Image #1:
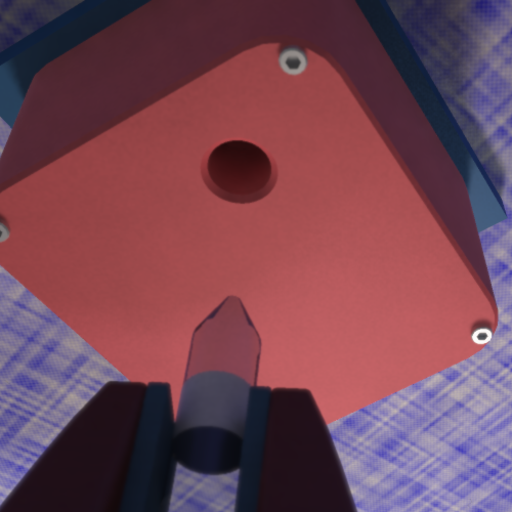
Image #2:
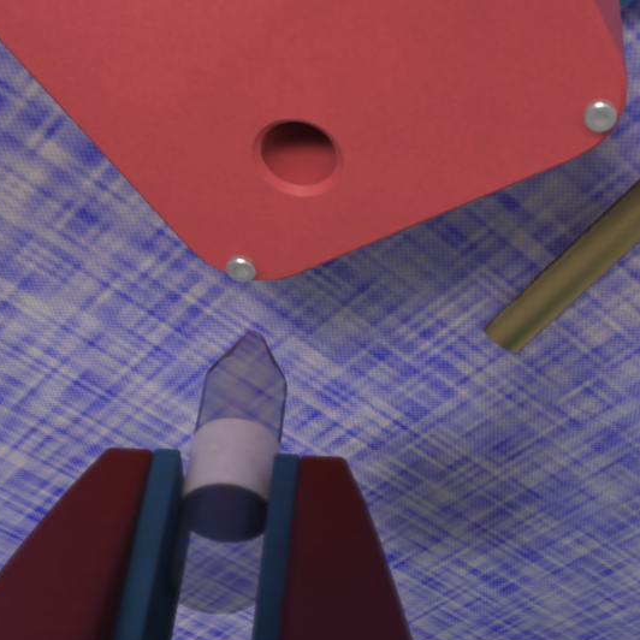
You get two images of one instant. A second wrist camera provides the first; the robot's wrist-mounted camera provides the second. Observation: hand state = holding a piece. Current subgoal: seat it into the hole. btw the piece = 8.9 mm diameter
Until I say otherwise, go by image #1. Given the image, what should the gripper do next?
Tilt the piece's back end 3° to the right and 3° nearer to the camera, pivoting on its tip. Shift the piece 1 mm further from the camera. Then guide it straight in.
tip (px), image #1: (233, 301)
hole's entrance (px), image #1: (239, 171)
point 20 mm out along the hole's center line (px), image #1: (235, 242)
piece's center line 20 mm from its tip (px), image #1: (216, 409)
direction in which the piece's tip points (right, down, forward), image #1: [-0.07, -0.71, 0.70]
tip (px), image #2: (253, 338)
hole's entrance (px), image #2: (298, 158)
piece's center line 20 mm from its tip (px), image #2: (233, 465)
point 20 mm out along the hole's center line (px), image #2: (275, 252)
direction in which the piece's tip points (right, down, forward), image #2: [-0.07, -0.71, 0.70]
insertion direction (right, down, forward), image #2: [0.00, -0.74, 0.67]
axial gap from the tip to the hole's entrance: 35 mm
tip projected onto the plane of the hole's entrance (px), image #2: (296, 162)
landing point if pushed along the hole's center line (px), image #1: (241, 168)
